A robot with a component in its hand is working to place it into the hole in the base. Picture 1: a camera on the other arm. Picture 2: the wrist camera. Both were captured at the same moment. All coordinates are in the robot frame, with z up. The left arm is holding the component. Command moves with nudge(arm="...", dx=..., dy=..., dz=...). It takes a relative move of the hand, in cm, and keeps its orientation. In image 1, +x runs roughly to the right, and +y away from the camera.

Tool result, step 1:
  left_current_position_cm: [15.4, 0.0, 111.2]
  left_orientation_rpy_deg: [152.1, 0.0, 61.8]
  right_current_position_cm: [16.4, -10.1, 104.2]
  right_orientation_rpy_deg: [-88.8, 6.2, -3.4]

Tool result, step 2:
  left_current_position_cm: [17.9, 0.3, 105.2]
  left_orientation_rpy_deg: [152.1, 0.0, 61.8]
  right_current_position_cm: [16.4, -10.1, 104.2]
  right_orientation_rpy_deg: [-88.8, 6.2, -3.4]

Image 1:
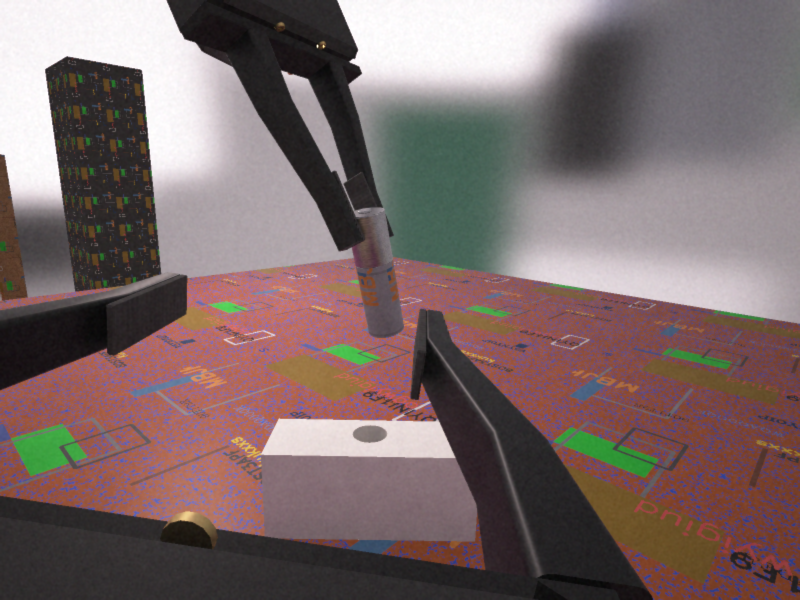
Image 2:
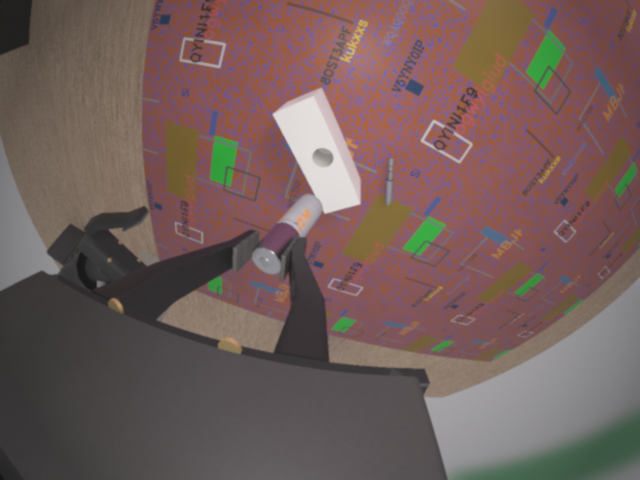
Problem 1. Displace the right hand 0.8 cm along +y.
nudge(arm="right", dx=0.0, dy=0.8, dz=0.0)
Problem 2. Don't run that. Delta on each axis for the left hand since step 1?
[2.5, 0.3, -6.0]
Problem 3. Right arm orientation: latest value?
[-88.8, 6.2, -3.4]
